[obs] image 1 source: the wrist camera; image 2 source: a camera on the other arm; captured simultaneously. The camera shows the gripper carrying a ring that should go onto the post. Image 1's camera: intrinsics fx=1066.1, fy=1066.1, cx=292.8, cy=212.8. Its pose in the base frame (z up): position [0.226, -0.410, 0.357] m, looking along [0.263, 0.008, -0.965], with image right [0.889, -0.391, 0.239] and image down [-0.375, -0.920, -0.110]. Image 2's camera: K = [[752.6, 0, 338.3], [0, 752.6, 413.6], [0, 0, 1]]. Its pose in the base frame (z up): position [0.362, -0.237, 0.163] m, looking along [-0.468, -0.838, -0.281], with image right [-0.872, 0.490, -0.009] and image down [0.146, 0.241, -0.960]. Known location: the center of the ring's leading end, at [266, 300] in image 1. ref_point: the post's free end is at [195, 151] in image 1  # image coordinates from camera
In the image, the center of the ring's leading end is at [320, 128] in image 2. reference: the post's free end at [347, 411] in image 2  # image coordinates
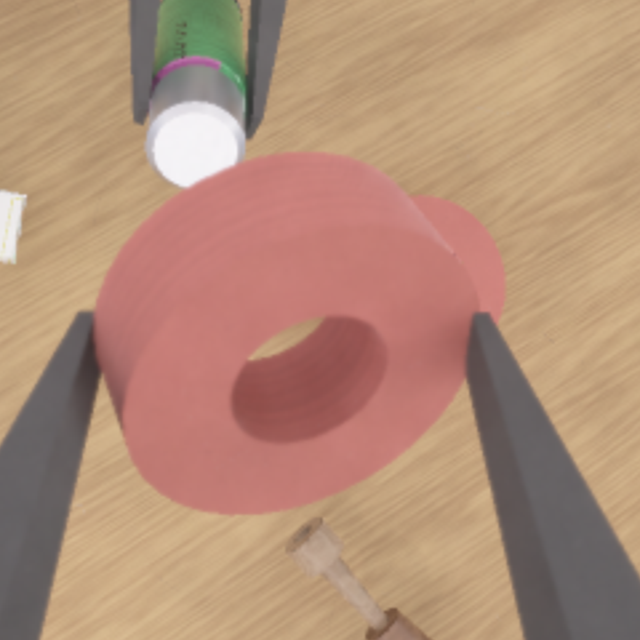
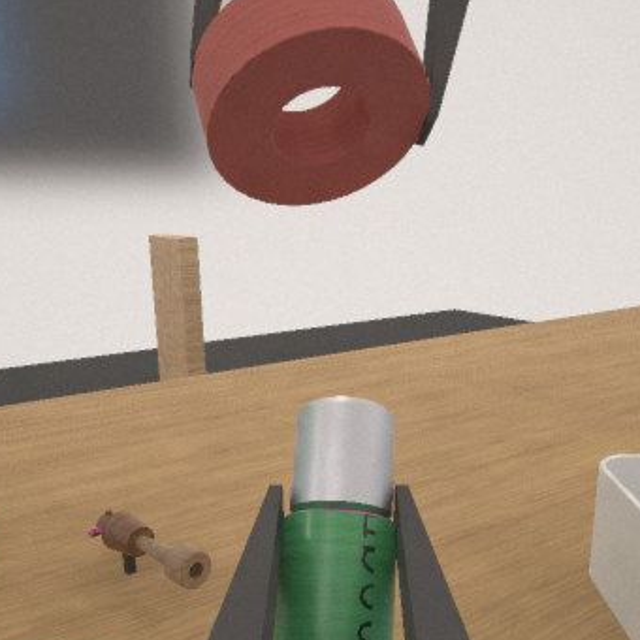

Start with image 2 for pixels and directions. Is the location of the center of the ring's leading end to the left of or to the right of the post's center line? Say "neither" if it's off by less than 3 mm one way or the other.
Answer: Left
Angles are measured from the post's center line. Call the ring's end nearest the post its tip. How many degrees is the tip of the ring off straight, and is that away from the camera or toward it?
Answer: 3.9°, toward the camera
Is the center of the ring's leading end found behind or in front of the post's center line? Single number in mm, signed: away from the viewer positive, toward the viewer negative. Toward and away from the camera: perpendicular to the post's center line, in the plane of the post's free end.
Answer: -10.0
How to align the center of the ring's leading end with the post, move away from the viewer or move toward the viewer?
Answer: Away
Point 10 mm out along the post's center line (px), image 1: [195, 171]
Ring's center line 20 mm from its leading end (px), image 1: [310, 380]
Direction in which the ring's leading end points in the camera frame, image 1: [-0.36, -0.56, 0.75]
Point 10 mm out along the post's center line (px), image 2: [349, 373]
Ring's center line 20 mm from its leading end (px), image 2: [302, 73]
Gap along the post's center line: 74.0 mm
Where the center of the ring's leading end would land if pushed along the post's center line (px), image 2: [297, 392]
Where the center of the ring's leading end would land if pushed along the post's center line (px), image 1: [252, 119]
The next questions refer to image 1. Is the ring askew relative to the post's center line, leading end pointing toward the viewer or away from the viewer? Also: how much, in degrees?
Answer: Toward, 6.8°
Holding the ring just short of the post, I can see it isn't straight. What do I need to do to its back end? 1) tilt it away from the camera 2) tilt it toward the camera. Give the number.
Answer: 2
